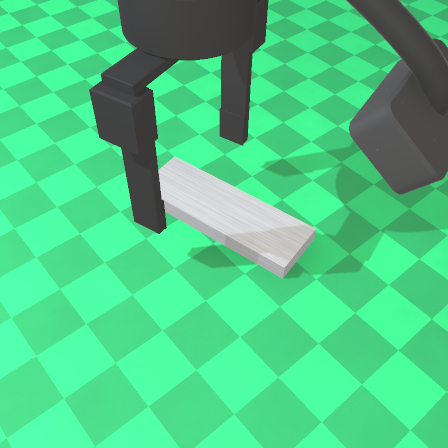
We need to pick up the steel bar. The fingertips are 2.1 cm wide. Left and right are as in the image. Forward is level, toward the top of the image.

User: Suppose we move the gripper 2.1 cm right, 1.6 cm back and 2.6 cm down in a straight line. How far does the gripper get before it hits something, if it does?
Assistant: All the way
